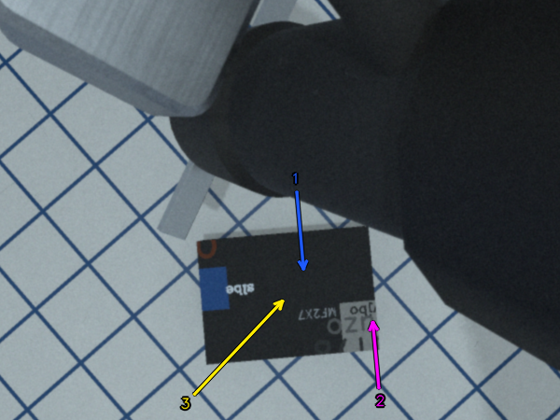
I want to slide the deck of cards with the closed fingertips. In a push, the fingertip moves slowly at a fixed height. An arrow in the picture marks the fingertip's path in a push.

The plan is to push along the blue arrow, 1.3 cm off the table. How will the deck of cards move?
It slides, and turns clockwise by about 20° (seen from above).

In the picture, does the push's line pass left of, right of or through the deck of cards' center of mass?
Right of it

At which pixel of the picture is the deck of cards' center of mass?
(288, 292)

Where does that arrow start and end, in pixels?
From (296, 191) to (303, 268)
